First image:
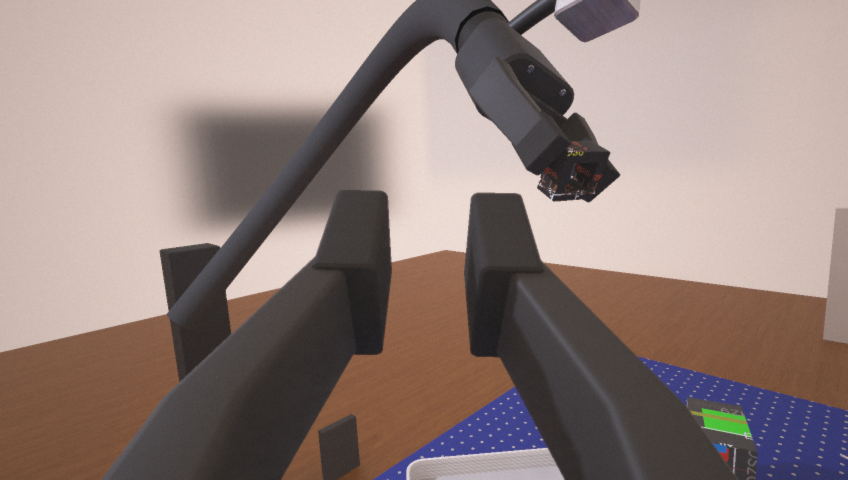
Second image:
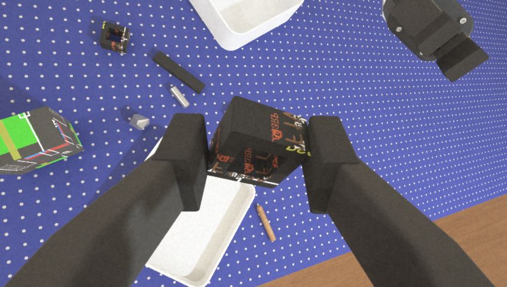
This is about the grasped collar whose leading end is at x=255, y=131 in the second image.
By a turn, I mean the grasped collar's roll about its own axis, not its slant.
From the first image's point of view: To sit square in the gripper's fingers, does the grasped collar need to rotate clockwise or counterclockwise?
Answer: clockwise
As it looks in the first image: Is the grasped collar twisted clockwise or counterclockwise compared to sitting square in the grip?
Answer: counterclockwise
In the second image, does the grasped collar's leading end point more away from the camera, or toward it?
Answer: away
